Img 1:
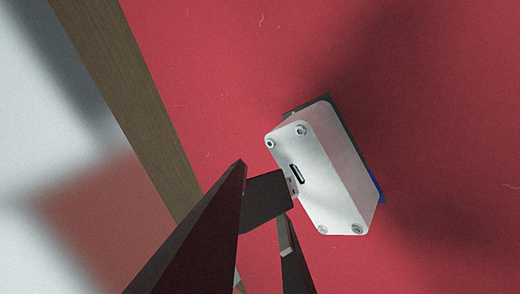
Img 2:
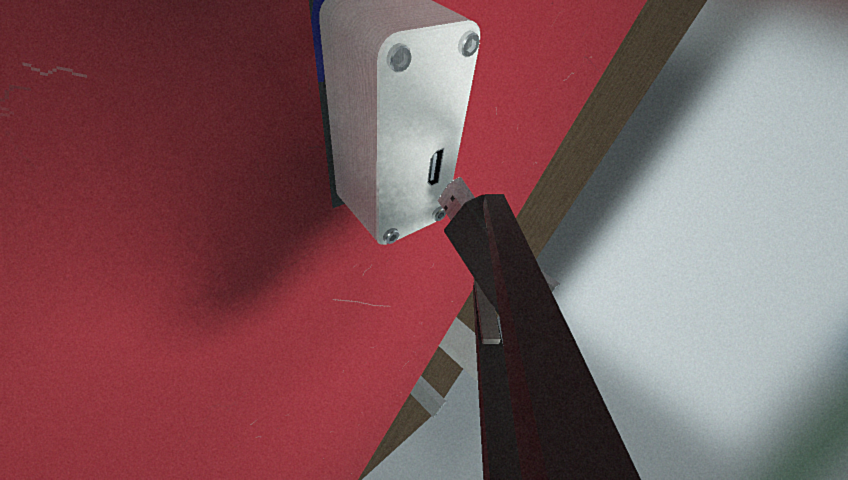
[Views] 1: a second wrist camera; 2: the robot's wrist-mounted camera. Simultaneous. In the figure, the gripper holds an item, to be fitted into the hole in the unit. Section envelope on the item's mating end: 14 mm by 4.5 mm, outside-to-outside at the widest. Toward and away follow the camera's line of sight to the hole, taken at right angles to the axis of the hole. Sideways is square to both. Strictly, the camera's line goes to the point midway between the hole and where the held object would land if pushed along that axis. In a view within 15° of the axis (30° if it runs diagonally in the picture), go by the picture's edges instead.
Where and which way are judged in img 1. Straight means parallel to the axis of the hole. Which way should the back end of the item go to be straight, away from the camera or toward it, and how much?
Away from the camera, 10 degrees.
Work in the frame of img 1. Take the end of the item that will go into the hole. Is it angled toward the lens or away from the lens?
Away from the lens
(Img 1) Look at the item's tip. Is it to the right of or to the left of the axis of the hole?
right
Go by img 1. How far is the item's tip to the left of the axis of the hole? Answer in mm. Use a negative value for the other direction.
-1.9
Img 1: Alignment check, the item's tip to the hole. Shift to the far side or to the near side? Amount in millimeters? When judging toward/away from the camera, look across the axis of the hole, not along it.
far side, 3.3 mm
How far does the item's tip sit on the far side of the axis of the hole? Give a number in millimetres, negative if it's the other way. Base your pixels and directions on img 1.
-3.3
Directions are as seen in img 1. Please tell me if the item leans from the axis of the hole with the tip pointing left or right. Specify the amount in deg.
right, 18 degrees
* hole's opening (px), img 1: [297, 173]
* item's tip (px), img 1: [293, 184]
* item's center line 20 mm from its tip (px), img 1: [268, 194]
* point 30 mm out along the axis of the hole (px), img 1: [270, 206]
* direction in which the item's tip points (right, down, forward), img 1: [0.71, -0.13, 0.70]
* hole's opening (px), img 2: [435, 168]
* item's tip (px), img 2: [447, 190]
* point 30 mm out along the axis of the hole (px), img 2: [495, 220]
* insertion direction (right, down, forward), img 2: [-0.60, -0.63, 0.50]
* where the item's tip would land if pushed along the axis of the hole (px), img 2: [426, 171]
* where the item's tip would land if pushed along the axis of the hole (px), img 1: [302, 172]
